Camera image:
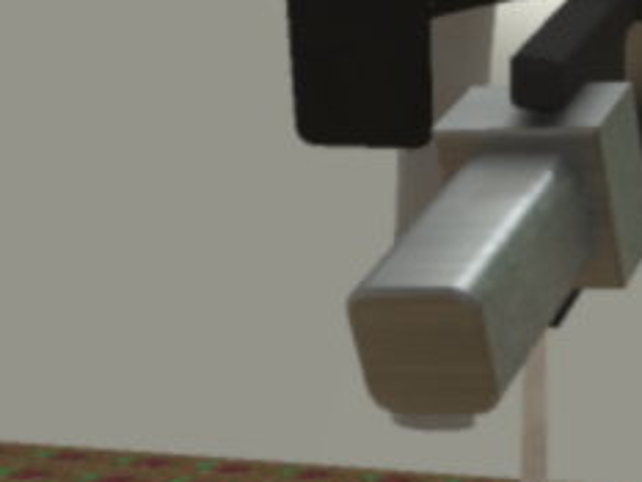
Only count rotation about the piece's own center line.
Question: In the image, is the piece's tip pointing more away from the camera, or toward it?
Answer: toward

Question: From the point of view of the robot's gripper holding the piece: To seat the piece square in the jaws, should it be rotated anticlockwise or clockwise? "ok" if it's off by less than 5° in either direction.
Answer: anticlockwise

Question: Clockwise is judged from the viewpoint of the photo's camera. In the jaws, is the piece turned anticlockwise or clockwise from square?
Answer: anticlockwise

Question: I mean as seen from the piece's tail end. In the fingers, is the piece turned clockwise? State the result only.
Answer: yes
